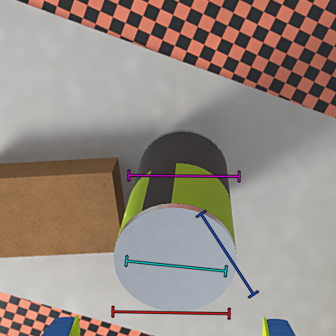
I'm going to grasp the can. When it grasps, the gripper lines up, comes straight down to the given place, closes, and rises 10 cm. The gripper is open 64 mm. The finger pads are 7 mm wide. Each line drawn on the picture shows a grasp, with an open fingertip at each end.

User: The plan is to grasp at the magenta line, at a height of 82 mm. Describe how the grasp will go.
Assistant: It slips out as the fingers close.
